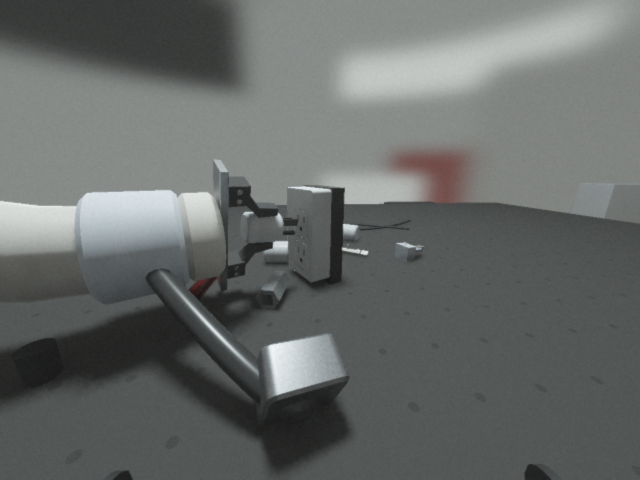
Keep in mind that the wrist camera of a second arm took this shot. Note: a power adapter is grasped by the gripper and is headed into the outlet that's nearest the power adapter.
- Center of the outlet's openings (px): (300, 223)
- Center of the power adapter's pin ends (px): (294, 226)
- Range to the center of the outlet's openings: 24.5 cm
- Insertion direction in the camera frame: [0.84, -0.13, 0.53]
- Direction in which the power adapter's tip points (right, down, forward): [0.85, -0.02, 0.52]
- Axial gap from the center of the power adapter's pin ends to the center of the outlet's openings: 11.1 mm
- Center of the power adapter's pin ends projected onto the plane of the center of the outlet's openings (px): (304, 225)
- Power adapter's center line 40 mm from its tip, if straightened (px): (255, 232)
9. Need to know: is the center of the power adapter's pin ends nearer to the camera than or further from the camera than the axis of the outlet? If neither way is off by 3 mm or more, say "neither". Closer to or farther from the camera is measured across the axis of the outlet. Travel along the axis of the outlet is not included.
Nearer
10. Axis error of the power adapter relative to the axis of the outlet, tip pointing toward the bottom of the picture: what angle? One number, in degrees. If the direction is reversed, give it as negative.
6
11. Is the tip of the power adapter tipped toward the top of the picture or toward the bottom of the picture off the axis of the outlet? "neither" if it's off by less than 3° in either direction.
Down
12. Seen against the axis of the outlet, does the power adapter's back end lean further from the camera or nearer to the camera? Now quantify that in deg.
Further, 1°
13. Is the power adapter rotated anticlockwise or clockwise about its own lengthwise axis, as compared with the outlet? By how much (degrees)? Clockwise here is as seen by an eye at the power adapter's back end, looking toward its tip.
Unclear from this view: somewhere between 12° clockwise and 17° anticlockwise. A closer look or another angle would help.
